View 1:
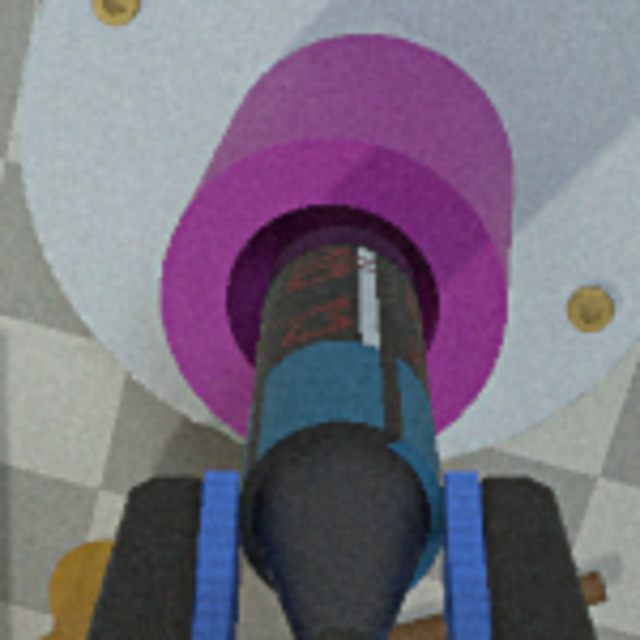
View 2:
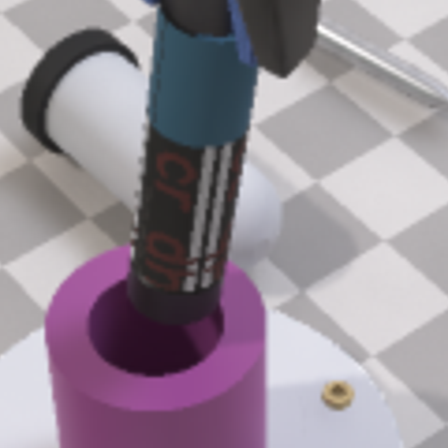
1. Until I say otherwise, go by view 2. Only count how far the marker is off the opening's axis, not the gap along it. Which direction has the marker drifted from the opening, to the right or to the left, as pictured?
It has drifted to the right.

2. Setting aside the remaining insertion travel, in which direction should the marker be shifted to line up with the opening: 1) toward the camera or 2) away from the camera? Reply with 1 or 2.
1

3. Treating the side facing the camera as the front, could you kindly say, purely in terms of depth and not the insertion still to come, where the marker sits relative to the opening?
Behind it

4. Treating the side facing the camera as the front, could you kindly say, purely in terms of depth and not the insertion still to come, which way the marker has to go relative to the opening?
Toward the front

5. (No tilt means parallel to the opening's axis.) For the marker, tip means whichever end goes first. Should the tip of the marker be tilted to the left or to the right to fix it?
The tip should be tilted to the right.

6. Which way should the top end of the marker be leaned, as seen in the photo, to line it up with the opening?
Left

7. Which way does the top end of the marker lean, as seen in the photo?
Right
